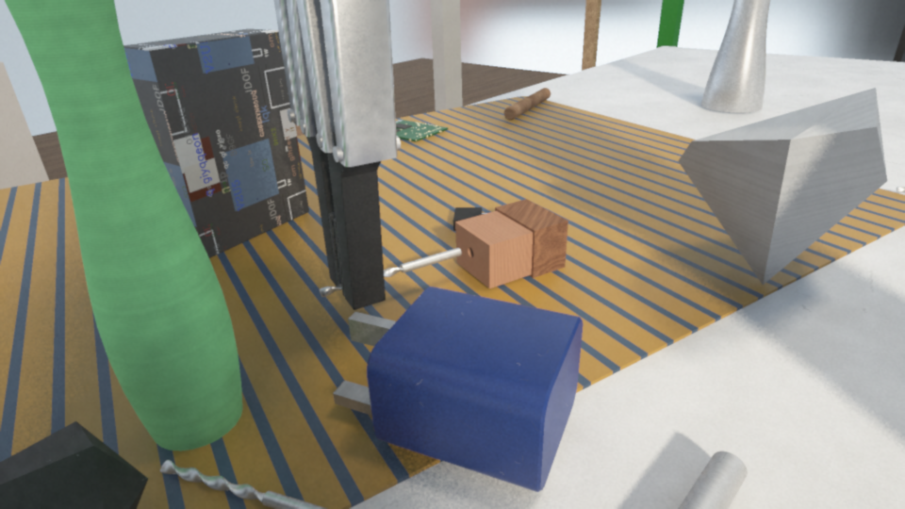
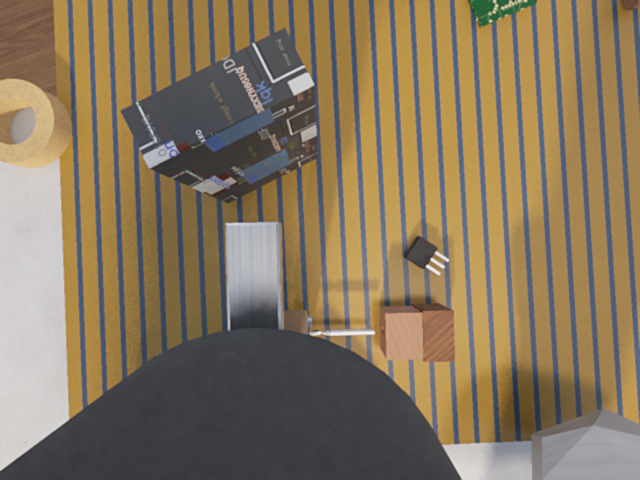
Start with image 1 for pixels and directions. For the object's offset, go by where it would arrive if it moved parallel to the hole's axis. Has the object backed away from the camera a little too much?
No
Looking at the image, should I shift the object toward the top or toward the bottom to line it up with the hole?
Shift it toward the bottom of the image.
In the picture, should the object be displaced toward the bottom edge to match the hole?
Yes
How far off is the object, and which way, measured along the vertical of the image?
1.7 mm toward the top
